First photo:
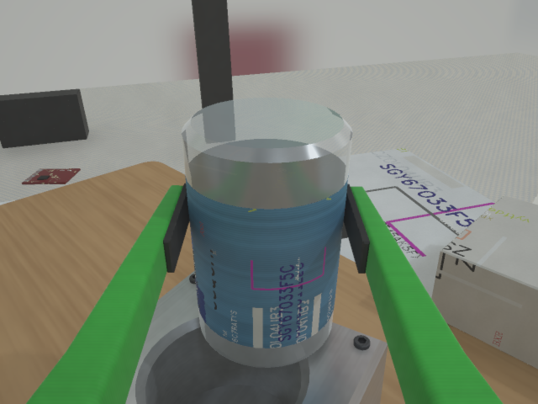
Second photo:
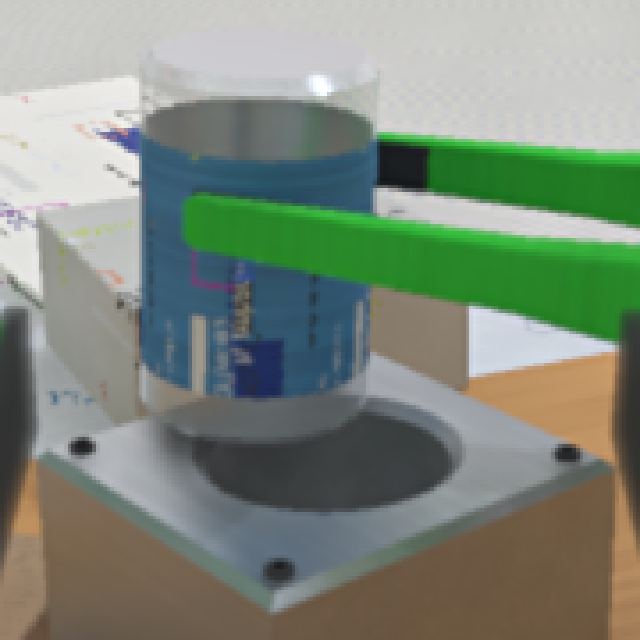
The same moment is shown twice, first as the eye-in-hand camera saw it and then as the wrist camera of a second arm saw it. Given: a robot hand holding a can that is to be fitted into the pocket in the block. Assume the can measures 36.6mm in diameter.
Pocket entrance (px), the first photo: [223, 370]
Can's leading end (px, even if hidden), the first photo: [266, 318]
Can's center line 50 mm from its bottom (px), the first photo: [267, 153]
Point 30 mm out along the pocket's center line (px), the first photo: [213, 270]
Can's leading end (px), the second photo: [253, 403]
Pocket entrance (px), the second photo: [328, 449]
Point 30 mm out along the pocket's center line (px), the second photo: [325, 269]
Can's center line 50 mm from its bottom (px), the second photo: [259, 103]
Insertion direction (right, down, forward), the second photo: [0.02, 0.91, 0.41]
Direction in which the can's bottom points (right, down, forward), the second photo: [-0.04, 0.92, 0.39]
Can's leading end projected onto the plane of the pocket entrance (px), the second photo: [253, 409]
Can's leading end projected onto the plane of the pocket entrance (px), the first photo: [266, 321]
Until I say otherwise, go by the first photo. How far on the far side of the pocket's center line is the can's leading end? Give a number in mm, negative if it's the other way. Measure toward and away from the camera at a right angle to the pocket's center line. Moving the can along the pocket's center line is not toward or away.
+15.8
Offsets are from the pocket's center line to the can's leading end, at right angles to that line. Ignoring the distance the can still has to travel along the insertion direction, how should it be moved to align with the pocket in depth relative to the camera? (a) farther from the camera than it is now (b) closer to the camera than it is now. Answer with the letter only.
b
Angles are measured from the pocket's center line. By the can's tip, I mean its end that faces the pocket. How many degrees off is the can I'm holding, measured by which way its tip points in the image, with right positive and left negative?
-2°
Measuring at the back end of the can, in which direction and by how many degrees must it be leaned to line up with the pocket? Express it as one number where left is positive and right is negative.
+2°
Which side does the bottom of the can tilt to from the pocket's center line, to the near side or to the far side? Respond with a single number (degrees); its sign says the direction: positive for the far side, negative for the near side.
+3
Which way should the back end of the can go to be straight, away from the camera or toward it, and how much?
Away from the camera, 3 degrees.
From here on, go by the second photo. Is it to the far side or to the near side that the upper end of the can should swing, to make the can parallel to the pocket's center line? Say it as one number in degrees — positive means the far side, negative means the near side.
-1
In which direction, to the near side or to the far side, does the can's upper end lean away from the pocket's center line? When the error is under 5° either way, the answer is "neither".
neither
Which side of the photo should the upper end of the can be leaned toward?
The left.
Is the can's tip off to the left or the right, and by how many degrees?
The left, 3°
